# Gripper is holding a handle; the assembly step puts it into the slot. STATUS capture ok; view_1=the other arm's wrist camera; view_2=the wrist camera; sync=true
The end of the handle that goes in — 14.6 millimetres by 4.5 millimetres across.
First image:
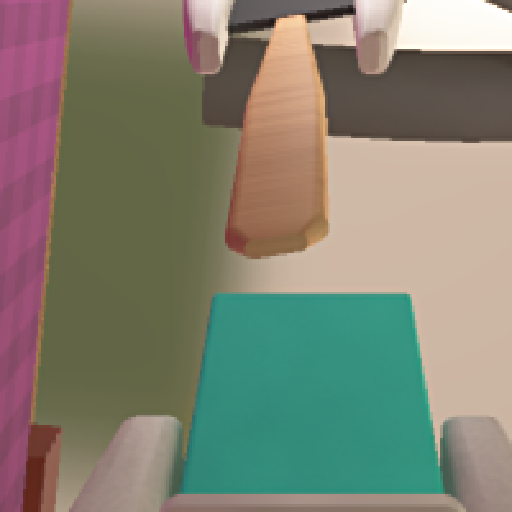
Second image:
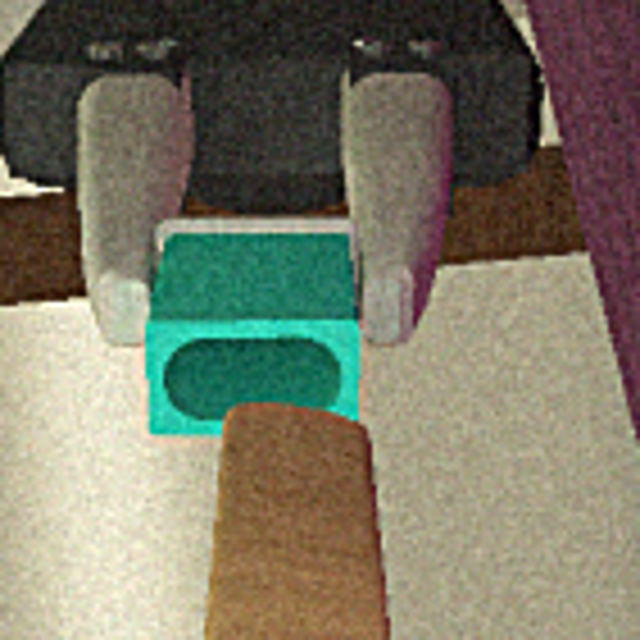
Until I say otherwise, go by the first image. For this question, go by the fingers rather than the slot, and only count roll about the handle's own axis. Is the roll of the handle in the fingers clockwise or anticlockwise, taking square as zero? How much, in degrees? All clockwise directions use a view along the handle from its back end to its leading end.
9° clockwise

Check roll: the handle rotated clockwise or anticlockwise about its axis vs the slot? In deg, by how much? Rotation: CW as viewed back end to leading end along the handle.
9° clockwise

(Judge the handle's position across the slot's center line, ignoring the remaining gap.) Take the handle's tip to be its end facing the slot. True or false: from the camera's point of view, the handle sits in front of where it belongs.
True

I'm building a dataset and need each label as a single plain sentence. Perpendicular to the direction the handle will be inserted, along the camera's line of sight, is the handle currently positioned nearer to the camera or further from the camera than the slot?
It is positioned nearer to the camera.
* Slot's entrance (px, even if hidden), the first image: (311, 343)
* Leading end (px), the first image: (276, 246)
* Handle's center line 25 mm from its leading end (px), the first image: (281, 172)
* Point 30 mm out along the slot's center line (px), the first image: (311, 231)
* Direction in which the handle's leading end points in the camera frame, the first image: [0.00, 0.26, -0.97]
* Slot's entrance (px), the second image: (252, 379)
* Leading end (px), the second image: (297, 419)
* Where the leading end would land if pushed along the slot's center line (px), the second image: (296, 355)
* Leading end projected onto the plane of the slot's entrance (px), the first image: (271, 323)

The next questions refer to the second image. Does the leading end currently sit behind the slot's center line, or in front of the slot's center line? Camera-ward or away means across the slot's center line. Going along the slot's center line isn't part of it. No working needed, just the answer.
In front

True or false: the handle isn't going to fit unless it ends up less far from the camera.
False
